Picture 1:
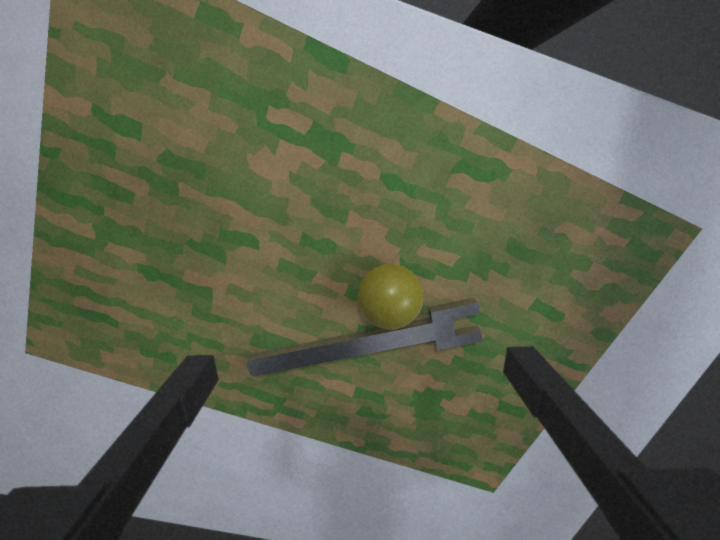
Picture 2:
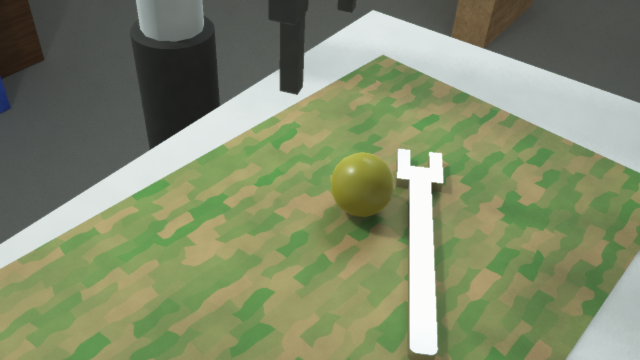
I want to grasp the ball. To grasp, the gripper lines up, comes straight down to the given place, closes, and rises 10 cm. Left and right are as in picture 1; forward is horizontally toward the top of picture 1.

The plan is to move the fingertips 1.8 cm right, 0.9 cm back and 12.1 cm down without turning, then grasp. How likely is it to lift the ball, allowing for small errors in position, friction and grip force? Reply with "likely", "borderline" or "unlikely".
unlikely

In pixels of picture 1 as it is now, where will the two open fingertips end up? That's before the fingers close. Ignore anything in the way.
(312, 271) and (452, 267)

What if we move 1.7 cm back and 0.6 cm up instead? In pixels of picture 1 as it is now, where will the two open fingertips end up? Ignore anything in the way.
(216, 420) and (504, 412)

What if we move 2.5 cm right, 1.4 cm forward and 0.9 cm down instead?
(291, 320) and (569, 313)

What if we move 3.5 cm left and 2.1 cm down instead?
(151, 336) and (397, 329)

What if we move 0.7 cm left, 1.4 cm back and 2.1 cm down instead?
(226, 362) and (461, 356)
